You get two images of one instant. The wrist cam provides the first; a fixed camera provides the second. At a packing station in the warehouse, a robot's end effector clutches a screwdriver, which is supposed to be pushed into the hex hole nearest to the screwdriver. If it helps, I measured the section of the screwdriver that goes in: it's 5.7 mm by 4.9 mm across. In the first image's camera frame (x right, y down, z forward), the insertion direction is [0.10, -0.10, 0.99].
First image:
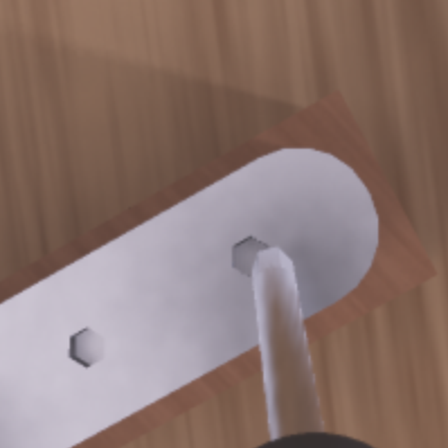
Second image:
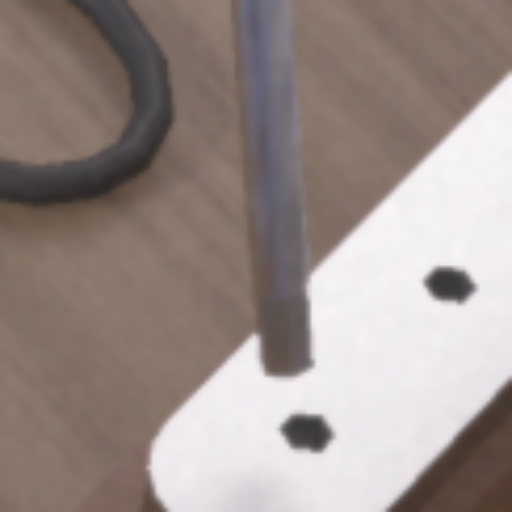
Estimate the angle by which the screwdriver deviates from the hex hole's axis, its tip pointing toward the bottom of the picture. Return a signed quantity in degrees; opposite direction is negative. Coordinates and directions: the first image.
-18
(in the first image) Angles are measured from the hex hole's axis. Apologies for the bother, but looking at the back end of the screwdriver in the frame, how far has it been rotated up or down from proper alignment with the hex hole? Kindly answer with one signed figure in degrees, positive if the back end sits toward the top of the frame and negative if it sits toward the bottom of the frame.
-18°
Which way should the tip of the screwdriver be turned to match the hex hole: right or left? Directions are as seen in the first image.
Right
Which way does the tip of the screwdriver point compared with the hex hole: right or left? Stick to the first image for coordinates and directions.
Left
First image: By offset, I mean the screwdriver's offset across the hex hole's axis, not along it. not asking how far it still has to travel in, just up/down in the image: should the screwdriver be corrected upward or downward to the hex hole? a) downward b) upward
b
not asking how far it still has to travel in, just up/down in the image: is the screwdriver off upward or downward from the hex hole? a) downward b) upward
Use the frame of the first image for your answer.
a
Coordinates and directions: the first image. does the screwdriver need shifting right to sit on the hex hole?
no
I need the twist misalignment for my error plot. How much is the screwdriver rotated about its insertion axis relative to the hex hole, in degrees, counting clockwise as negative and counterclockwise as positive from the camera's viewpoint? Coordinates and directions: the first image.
-14°
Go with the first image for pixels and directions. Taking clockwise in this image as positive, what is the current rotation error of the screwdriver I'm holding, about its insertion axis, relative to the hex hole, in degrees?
+14°
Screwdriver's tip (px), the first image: [271, 265]
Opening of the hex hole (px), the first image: [250, 256]
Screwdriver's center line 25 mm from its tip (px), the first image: [280, 324]
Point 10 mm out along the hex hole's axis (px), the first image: [248, 254]
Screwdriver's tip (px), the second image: [286, 367]
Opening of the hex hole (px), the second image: [307, 432]
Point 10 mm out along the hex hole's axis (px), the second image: [322, 366]
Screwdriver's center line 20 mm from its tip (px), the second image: [274, 197]
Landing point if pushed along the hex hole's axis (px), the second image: [272, 430]
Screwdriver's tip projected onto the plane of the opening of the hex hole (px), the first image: [273, 266]
